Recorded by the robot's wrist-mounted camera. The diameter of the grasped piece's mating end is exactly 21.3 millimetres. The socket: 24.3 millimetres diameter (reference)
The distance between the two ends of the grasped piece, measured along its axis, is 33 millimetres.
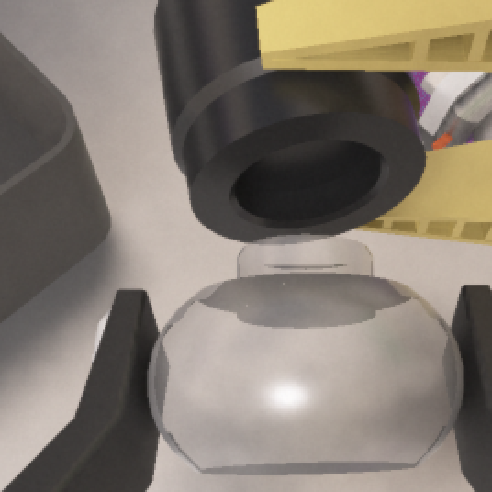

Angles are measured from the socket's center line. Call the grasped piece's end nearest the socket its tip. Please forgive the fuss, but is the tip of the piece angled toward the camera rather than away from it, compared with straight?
Yes
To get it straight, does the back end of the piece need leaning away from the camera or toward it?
Toward the camera
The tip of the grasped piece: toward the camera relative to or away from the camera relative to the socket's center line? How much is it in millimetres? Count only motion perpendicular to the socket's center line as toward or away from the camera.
0 mm
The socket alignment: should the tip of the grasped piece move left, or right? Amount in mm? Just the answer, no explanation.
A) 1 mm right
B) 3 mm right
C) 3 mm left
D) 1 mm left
B
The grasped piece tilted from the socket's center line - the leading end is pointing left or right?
Right
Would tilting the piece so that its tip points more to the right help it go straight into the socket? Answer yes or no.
no
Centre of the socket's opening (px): (310, 189)
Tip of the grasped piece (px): (305, 253)
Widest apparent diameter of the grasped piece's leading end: 129 px
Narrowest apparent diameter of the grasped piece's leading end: 35 px
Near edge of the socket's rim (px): (302, 147)
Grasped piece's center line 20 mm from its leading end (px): (307, 381)
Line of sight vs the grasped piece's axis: 75 deg
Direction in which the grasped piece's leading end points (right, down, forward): [-0.02, -0.99, 0.16]
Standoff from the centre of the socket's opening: 11 mm
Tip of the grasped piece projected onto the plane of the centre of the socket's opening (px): (291, 191)
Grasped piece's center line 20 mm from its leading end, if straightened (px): (331, 374)
